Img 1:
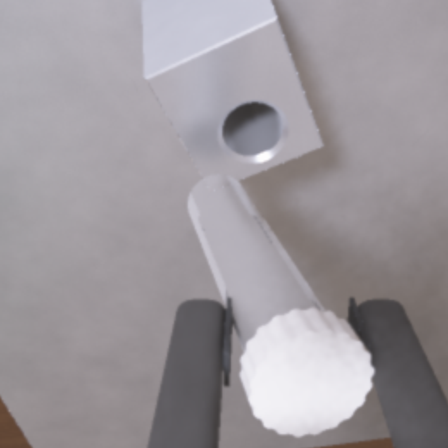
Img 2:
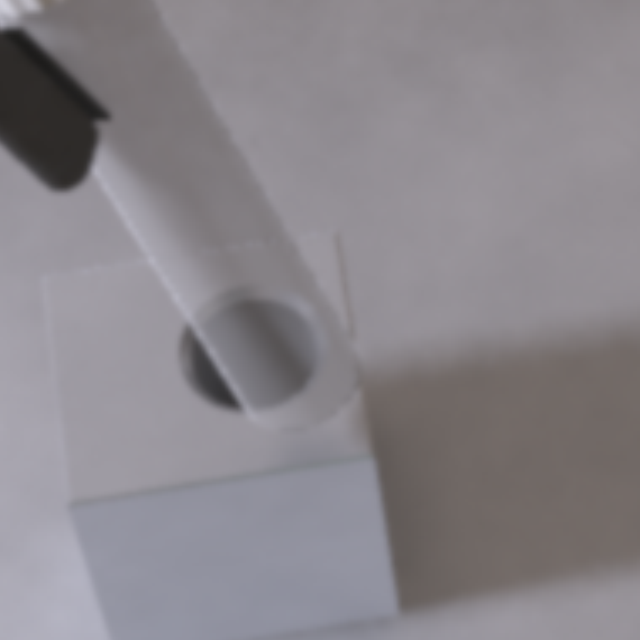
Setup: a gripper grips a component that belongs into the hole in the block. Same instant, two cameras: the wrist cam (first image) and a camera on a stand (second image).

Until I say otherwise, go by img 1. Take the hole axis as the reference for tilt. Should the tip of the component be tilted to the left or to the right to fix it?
The tip should be tilted to the right.

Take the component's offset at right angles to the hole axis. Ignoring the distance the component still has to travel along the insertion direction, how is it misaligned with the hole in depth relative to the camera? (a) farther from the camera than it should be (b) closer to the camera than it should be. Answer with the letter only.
a

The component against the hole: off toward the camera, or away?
away

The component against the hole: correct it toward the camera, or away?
toward the camera

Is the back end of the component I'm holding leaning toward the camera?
Yes.

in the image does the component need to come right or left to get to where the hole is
right

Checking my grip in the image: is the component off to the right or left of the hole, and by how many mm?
Left, 19 mm
